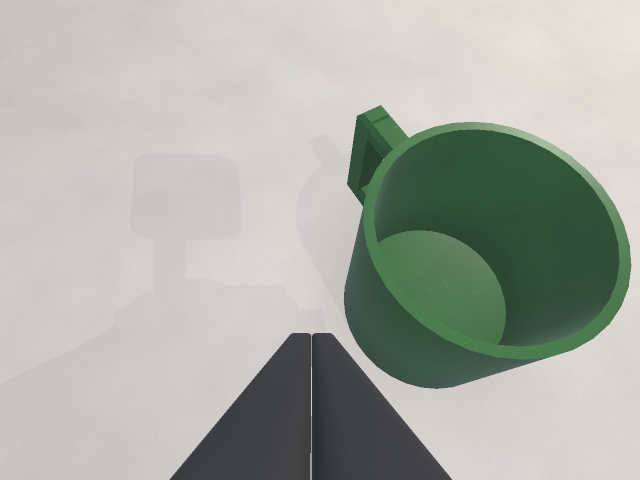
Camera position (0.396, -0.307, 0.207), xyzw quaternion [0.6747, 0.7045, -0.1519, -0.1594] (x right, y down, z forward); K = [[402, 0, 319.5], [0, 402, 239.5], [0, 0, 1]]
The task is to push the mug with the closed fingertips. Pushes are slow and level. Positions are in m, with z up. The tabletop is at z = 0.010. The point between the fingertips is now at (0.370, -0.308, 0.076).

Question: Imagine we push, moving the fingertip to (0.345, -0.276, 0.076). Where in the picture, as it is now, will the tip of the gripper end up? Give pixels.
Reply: (408, 273)

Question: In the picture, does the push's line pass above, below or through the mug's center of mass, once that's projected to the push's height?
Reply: Through it

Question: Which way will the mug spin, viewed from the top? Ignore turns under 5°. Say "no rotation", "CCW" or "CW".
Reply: no rotation

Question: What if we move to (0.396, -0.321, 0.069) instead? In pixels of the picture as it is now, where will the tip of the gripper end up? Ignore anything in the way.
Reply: (268, 429)
